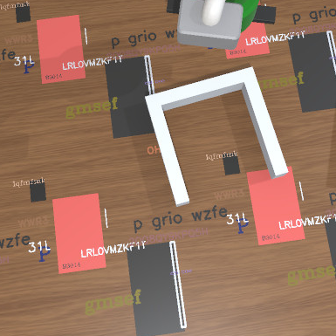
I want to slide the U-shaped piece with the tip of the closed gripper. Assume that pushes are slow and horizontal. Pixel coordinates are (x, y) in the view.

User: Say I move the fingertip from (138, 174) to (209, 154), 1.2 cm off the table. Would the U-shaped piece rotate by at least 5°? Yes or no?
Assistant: Yes
